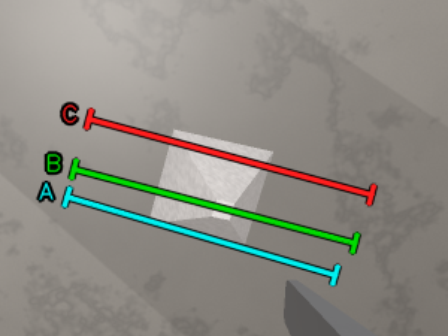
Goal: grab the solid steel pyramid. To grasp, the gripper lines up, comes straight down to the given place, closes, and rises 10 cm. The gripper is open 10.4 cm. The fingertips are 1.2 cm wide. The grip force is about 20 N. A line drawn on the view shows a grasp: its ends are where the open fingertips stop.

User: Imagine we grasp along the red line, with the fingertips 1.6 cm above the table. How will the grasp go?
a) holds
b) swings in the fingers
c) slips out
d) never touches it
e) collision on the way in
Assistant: d
